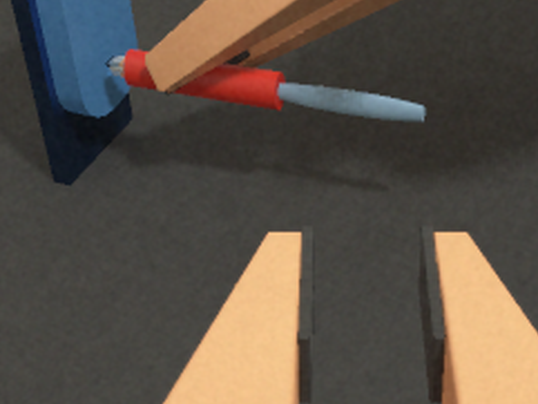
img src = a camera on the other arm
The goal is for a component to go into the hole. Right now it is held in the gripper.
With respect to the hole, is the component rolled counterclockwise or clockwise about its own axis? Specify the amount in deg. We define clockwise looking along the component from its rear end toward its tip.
Can't tell exactly from this view: probably between 37° clockwise and 30° counterclockwise. A closer look or another angle would help.

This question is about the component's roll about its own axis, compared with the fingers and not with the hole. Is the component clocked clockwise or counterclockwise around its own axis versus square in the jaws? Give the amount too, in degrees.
Unclear from this view: somewhere between 17° counterclockwise and 85° counterclockwise. A closer look or another angle would help.

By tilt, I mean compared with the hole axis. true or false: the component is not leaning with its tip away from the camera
true

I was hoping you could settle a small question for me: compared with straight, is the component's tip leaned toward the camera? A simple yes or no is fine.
Yes

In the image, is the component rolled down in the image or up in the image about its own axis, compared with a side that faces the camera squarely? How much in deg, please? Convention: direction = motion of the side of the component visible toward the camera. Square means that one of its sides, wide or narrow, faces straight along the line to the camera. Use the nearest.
Unclear from this view: somewhere between 4° down and 72° down. I'd look again from closer, or from another side.

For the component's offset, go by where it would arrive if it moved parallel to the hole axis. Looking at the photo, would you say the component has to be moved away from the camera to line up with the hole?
Yes

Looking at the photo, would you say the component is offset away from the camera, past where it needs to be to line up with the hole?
No

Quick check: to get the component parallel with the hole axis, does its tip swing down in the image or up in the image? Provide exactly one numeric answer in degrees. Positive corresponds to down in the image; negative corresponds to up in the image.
-2

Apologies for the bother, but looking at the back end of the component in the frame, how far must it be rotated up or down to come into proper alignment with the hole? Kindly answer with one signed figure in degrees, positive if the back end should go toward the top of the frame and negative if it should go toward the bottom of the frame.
-2°
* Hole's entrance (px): [111, 66]
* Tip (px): [111, 64]
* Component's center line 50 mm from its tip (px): [311, 96]
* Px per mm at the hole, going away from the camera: 2.2

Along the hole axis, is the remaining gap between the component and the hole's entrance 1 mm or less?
No
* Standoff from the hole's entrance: 4 mm
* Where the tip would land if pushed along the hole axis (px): [97, 61]
